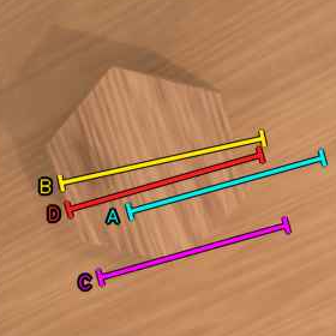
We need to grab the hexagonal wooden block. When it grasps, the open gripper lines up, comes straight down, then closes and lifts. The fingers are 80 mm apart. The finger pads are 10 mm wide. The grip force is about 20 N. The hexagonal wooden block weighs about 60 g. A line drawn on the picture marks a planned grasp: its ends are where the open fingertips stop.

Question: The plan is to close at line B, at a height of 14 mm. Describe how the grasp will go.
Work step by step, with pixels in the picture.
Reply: Open fingertips: [61, 183] and [262, 138]
Way in: clear.
The fingers overlap it by 15 mm from their tips.
Width at the pads: 63 mm
Once gripped, the pads press on it head-on.
Weight: about 60 g
Center of mass: [154, 164], 1 mm horizontally from the middle of where it's gripped
The pads can hold that.
Answer: It's held firmly, and lifts cleanly.
